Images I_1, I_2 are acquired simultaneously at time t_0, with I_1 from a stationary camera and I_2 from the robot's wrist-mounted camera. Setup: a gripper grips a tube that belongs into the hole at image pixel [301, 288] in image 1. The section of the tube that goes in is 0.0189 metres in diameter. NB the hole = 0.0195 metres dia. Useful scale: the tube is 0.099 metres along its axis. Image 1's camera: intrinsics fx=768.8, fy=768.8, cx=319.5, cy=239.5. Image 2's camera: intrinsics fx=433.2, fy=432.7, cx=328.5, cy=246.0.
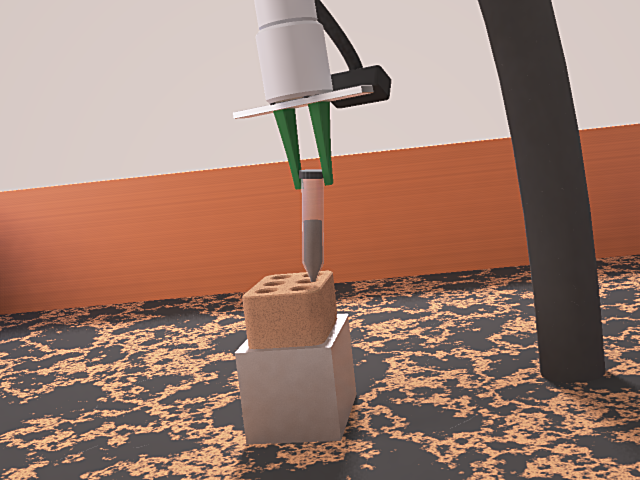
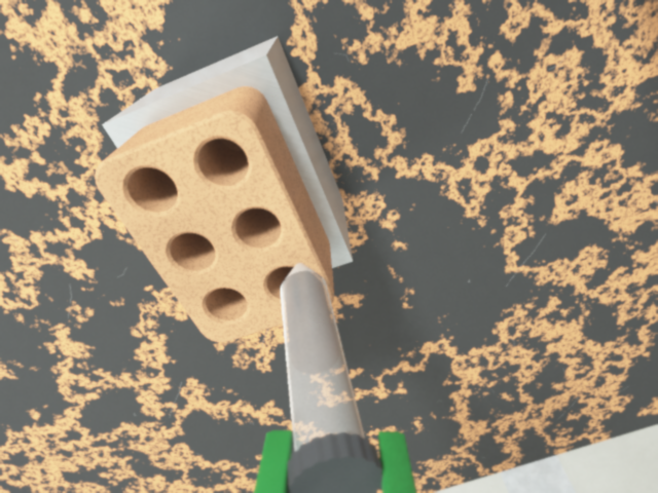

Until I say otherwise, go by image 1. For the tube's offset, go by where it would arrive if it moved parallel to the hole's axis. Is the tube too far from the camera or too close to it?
Too far from the camera, by 6.9 mm.
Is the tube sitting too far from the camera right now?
Yes
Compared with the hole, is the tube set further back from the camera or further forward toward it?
Further back
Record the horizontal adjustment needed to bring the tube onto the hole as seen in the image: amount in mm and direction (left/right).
11.5 mm left
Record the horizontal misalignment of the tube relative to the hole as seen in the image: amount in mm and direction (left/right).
11.5 mm right
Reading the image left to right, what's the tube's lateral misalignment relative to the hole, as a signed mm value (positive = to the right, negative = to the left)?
+11.5 mm
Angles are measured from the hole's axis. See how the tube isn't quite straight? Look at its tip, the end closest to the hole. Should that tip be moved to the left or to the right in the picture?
Right
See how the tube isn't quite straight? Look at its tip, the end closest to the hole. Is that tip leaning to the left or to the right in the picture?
Left
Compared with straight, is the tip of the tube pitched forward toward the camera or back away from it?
The tip is pitched back away from the camera.
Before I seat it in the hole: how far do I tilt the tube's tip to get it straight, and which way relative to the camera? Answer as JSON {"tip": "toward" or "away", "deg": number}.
{"tip": "toward", "deg": 3}
